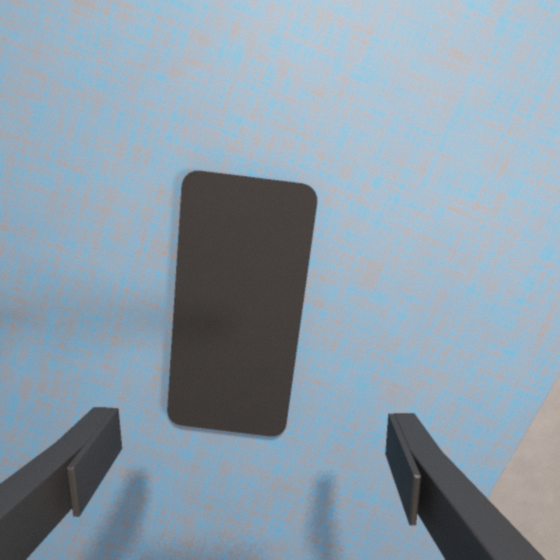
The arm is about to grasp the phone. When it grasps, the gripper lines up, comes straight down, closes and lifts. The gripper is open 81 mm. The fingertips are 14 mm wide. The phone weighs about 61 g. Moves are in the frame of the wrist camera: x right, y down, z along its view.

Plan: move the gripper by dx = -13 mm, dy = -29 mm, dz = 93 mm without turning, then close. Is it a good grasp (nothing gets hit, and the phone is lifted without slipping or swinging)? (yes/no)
yes

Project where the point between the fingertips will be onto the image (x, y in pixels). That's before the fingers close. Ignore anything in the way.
(239, 313)
